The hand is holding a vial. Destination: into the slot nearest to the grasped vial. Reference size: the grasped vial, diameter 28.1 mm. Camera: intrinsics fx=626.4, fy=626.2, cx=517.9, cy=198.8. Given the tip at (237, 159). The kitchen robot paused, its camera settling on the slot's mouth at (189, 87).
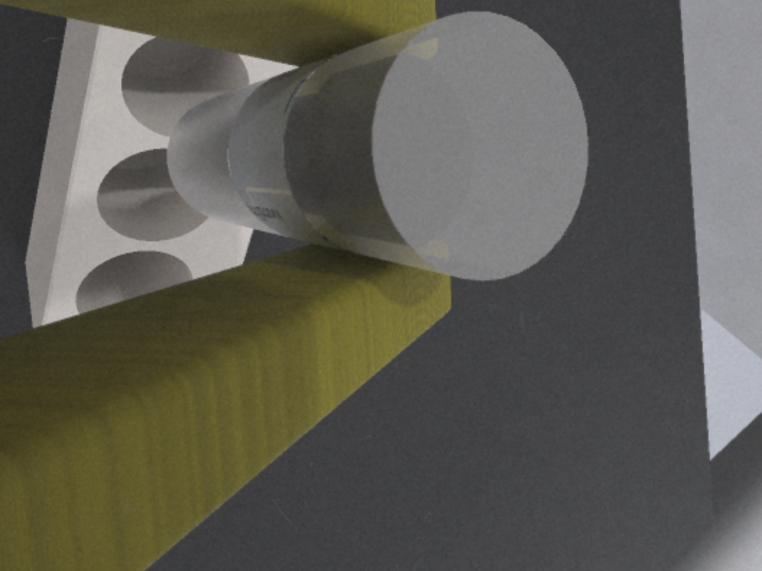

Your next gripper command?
Swing the vial's rear end 14° to the left and 26° away from the viewer, pivoting on its tip. Shift the vial 1.2 mm to the left. Then guide it straight in.

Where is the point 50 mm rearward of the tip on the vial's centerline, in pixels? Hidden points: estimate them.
(327, 155)

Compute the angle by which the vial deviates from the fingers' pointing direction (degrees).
51°

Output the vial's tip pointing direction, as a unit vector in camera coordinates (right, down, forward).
[-0.63, -0.04, 0.77]

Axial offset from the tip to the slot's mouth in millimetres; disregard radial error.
39.6 mm

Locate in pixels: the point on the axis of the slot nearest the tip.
(231, 159)

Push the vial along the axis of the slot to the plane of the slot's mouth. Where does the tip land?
(194, 86)

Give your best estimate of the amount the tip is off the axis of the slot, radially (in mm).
1.3 mm
